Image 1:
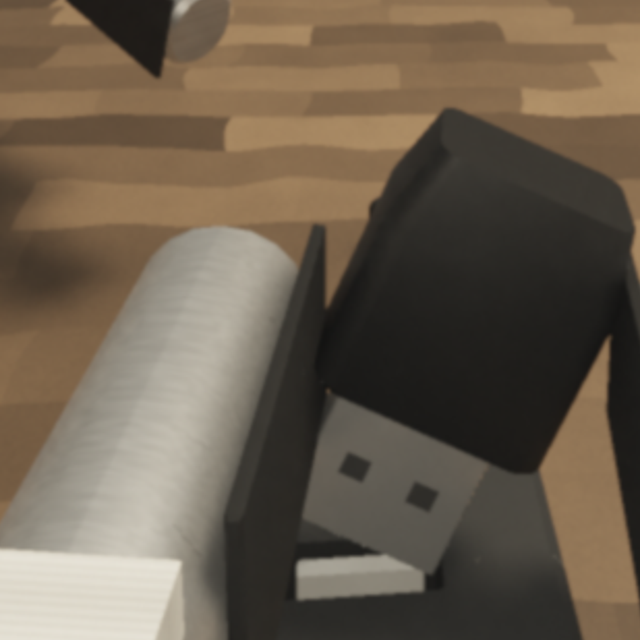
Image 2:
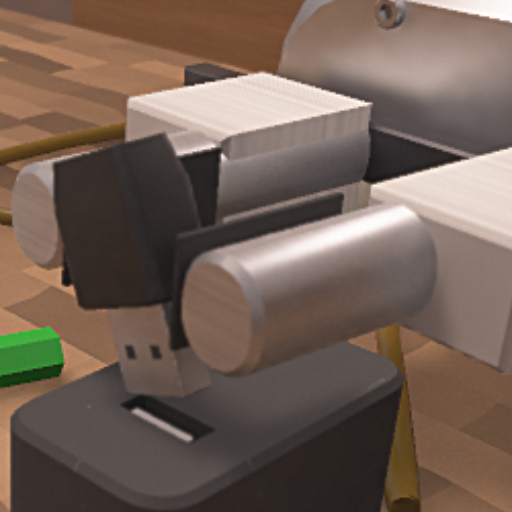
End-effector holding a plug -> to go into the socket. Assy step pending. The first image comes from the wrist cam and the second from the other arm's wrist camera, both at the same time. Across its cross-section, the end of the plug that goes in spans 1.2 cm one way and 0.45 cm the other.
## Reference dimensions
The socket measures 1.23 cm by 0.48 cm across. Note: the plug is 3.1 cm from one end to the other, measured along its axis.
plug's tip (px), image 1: [360, 520]
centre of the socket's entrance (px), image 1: [360, 566]
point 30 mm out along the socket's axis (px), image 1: [359, 200]
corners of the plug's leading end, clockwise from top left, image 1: [292, 466], [434, 529], [432, 578], [281, 512]
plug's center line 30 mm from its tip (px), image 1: [530, 177]
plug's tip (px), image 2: [168, 390]
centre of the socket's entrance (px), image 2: [166, 417]
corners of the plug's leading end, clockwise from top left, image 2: [126, 394], [153, 383], [212, 386], [184, 398]
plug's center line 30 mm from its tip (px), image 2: [109, 154]
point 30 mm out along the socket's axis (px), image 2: [182, 191]
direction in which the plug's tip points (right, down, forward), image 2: [0.26, 0.95, 0.15]
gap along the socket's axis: 4 mm
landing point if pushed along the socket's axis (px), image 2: [166, 417]
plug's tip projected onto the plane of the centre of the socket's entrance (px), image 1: [360, 565]

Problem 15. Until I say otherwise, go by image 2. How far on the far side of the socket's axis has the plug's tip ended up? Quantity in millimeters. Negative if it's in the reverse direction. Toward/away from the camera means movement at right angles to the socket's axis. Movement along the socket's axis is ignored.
0

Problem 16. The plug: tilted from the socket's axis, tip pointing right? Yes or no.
yes

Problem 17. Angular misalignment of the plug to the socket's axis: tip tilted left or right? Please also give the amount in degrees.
right, 18 degrees

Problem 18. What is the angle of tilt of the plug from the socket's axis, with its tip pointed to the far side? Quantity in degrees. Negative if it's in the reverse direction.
-16

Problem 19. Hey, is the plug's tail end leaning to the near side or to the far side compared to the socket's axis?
far side

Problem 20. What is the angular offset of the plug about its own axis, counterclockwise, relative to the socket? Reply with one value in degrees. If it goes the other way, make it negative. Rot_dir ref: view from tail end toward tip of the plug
-8

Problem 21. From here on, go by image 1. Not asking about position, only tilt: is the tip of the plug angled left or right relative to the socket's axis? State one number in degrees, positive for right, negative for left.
-24

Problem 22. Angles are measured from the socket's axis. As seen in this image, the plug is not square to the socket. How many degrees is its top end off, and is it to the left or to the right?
24 degrees, to the right
